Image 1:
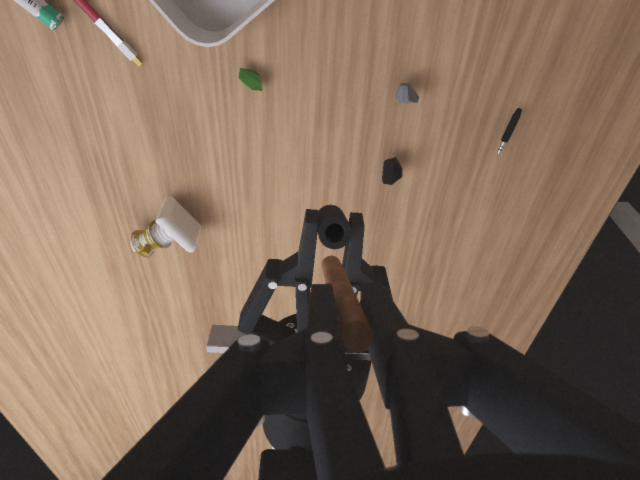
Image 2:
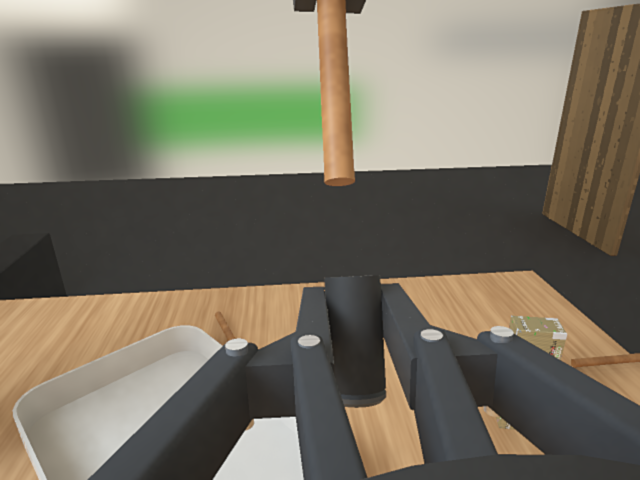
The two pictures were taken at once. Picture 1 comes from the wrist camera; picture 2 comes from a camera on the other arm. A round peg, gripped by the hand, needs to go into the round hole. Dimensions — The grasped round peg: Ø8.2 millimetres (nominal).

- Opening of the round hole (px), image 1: (335, 232)
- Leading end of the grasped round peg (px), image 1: (331, 265)
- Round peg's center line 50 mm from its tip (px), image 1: (344, 301)
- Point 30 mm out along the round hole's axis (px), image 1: (340, 249)
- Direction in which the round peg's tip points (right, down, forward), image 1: [-0.06, -0.17, 0.98]
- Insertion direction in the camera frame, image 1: [-0.05, -0.24, 0.97]
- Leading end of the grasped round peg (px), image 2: (339, 181)
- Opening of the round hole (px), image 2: (352, 276)
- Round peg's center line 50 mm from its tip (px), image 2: (331, 12)
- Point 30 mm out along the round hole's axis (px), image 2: (347, 172)
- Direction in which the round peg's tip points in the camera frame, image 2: [0.04, 0.99, -0.15]
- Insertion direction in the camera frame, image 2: [0.04, 1.00, -0.07]
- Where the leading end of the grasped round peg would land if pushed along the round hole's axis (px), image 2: (344, 277)
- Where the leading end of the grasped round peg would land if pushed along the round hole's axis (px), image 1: (327, 249)

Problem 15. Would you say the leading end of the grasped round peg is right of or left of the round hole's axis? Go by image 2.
Left

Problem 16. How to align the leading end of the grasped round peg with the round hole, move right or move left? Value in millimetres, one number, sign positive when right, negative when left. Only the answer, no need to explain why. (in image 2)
2

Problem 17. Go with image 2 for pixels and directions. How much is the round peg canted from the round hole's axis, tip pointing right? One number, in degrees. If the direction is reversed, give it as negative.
0

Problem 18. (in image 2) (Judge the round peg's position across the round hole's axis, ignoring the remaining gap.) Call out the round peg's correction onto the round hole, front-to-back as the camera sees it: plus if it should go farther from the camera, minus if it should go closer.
+8 mm

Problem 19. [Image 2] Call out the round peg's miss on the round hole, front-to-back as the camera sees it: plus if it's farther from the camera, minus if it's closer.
-8 mm

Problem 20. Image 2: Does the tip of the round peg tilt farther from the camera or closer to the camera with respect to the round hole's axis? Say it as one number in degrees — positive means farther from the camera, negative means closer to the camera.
-4

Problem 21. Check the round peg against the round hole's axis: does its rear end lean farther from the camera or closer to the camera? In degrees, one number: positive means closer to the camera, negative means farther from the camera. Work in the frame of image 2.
-4
